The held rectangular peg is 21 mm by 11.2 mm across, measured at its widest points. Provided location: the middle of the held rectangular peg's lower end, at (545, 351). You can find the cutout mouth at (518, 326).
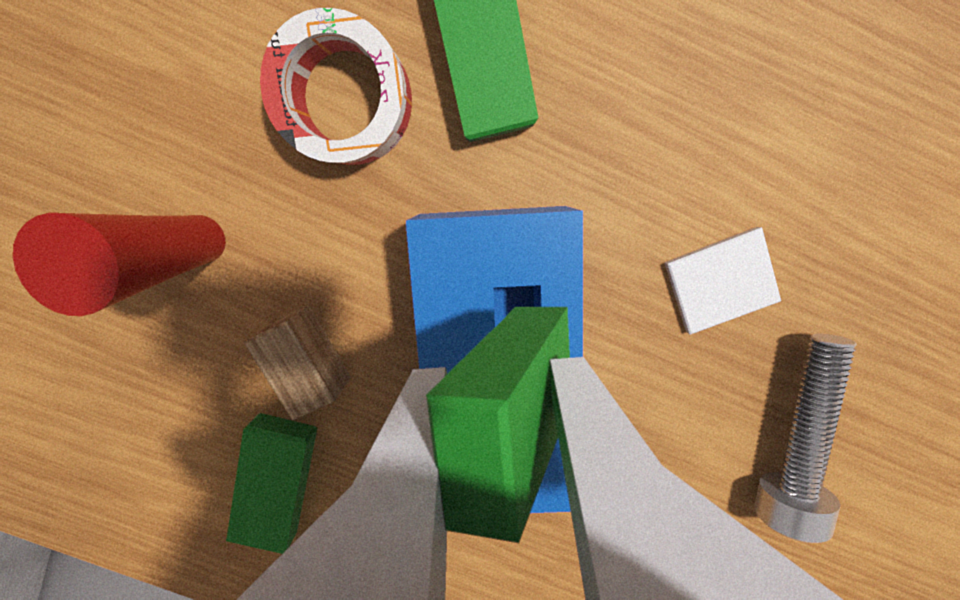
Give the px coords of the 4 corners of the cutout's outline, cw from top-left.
(493, 287), (541, 284), (542, 364), (497, 366)
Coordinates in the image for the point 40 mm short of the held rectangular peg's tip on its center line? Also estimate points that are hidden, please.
(487, 446)
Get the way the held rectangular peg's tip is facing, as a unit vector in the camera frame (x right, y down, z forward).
[0.33, -0.26, 0.91]
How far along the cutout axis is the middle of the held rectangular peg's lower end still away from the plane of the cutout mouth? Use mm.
25.7 mm
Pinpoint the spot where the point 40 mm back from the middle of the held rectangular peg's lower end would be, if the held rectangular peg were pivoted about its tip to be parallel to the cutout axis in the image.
(579, 448)
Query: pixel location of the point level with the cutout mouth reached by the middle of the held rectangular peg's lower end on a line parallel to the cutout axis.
(533, 319)
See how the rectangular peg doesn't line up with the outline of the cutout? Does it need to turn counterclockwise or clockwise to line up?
clockwise
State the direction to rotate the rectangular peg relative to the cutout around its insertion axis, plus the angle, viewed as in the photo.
clockwise, 2.1°
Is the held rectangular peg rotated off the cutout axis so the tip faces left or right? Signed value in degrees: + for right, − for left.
+18.4
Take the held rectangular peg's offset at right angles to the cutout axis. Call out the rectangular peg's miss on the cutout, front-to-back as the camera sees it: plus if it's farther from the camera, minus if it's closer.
-0.7 mm
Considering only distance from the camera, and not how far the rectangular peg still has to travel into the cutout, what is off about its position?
It is too close to the camera
